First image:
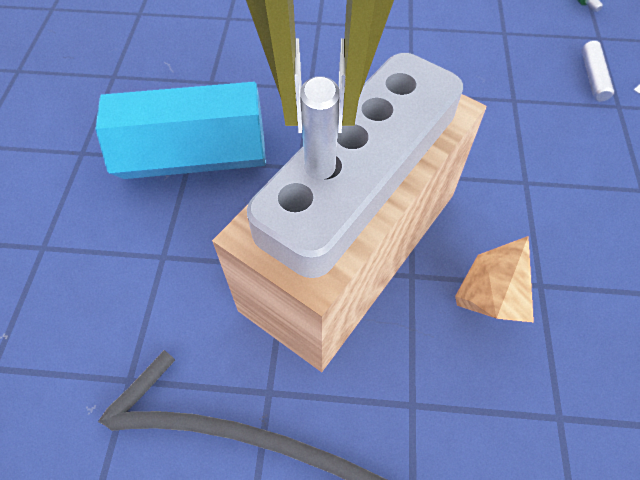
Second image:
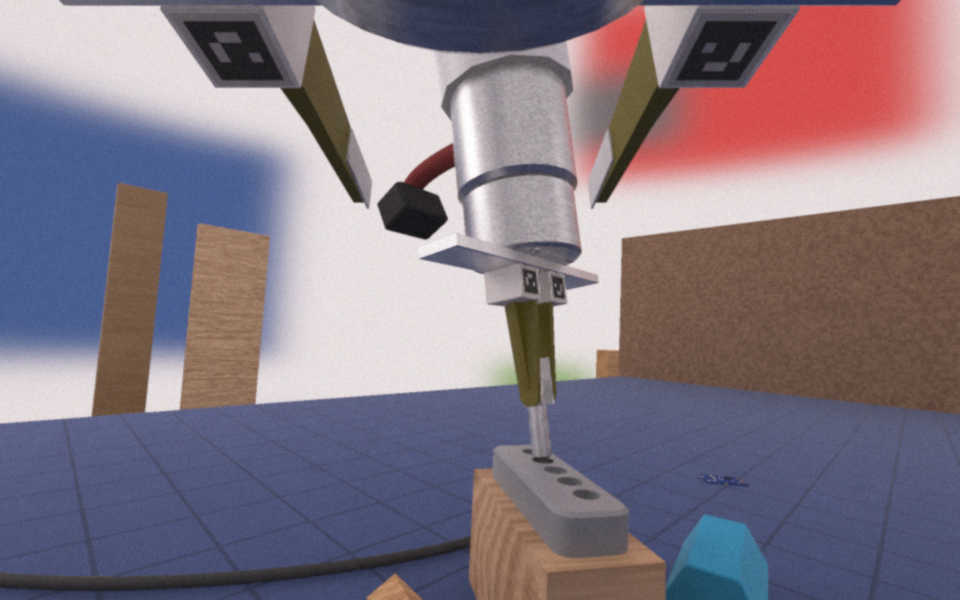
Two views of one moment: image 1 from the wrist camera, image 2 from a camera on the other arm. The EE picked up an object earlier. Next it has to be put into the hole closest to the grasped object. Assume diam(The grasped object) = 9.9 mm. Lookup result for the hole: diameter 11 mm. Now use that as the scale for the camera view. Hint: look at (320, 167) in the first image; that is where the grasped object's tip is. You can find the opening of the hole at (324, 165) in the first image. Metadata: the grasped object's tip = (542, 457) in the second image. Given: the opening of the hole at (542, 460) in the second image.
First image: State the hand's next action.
Swing the object's upper end 10 degrees away from the viewer, pivoting on its tip. Move the object 2 mm to the right and 1 mm away from the viewer. Then slide it straight in.
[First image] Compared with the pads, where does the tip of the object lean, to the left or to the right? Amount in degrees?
0 degrees
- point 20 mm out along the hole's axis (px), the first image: (325, 121)
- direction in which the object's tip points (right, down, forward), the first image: [0.00, 0.35, 0.94]
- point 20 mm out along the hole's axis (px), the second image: (544, 419)
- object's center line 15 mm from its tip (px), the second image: (539, 426)
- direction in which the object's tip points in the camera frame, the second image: [0.08, 0.98, -0.18]
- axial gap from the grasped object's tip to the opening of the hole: 1 mm
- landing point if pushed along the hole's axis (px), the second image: (542, 459)
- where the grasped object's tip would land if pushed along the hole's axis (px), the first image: (320, 169)
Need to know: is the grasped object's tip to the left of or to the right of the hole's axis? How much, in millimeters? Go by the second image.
0 mm
